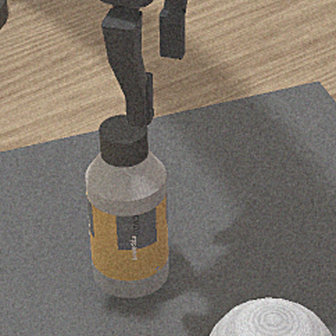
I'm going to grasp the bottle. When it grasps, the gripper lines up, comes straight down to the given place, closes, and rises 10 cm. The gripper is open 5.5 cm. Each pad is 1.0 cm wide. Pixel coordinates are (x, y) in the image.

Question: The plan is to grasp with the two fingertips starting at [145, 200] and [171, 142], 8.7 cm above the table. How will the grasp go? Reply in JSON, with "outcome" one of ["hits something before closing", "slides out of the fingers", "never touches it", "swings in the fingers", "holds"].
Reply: {"outcome": "slides out of the fingers"}
